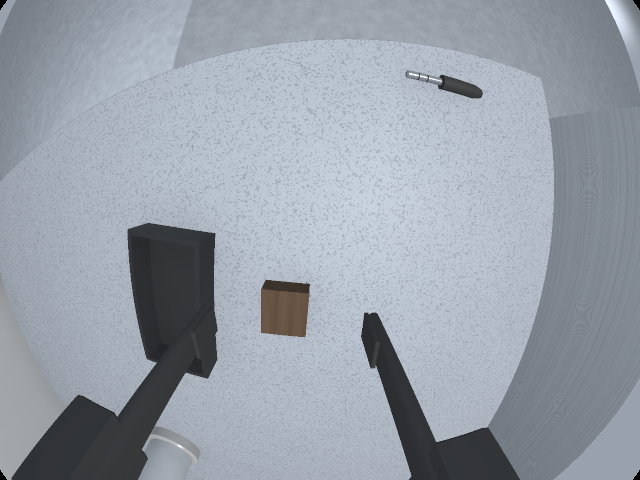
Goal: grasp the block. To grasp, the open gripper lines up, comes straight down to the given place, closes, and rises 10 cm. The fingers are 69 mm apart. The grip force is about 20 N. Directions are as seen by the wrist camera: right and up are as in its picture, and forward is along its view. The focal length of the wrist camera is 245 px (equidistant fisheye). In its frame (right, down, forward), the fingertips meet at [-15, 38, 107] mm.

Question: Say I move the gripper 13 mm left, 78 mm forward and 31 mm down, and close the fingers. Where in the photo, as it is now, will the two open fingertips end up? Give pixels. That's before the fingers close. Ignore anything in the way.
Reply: [243, 324] and [328, 328]

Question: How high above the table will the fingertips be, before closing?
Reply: 9 mm

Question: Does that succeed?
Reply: Yes.

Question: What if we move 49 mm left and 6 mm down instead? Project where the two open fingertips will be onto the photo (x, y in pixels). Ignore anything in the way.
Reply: [141, 319] and [257, 336]

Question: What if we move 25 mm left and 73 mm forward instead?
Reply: [223, 287] and [312, 292]

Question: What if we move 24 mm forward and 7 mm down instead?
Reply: [233, 317] and [354, 322]

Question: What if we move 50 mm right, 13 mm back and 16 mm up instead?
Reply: [322, 295] and [474, 291]
